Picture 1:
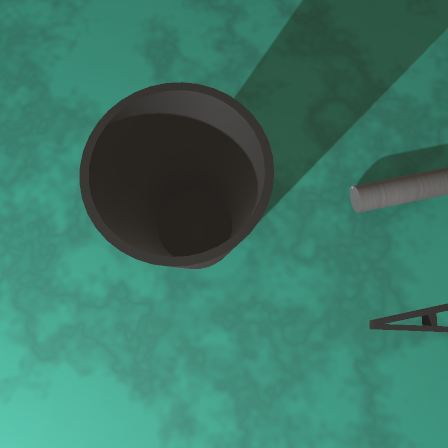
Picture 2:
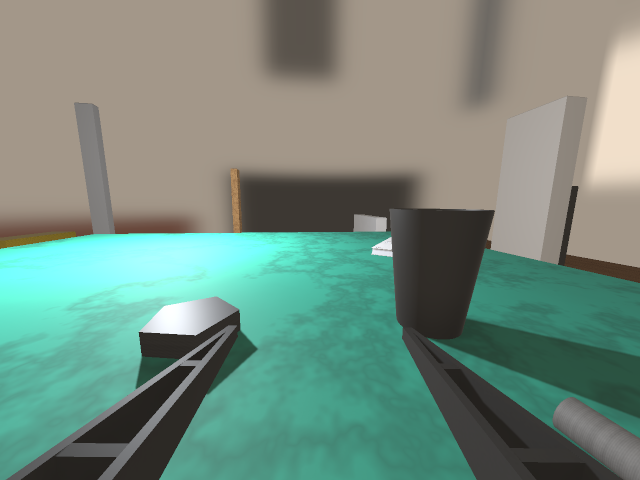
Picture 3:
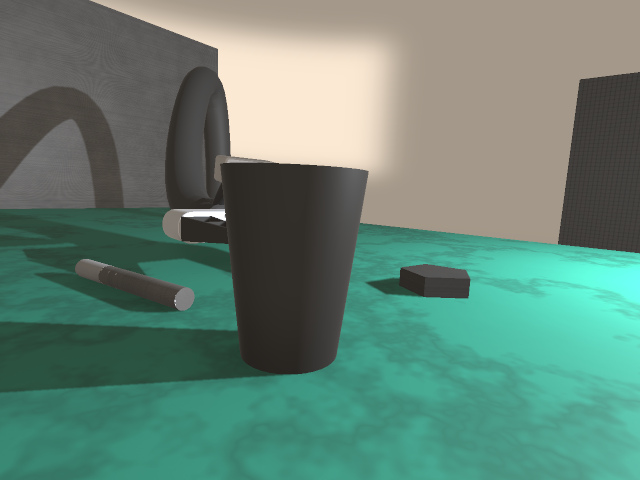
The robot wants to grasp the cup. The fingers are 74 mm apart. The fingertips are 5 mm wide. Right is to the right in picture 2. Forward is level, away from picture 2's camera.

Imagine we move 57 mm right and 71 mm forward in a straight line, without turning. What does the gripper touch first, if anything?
The cup
